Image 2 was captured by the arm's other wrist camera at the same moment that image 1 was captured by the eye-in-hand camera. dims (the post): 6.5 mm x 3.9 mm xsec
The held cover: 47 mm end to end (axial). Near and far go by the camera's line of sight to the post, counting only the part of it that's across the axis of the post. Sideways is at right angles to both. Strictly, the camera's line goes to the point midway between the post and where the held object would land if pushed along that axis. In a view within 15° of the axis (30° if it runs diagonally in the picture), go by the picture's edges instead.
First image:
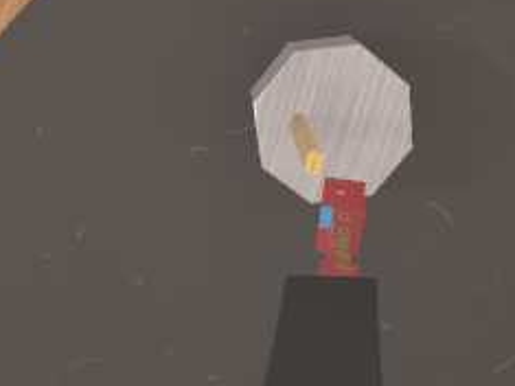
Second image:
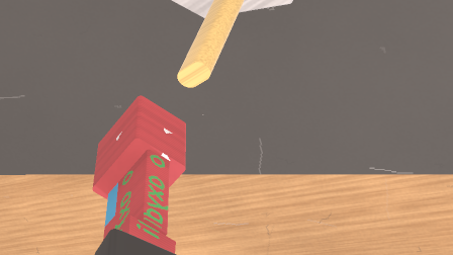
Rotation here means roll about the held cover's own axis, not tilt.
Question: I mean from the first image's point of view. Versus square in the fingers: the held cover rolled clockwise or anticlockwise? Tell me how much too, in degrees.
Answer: 7 degrees clockwise

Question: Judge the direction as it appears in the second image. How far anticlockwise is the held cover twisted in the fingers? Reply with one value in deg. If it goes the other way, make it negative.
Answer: -7

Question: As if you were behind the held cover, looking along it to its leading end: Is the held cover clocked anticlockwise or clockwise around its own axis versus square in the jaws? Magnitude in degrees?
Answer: 7 degrees clockwise

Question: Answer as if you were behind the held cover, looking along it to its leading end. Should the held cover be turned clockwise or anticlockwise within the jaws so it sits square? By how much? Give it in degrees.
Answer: 7 degrees anticlockwise

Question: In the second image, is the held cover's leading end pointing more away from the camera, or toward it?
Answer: away
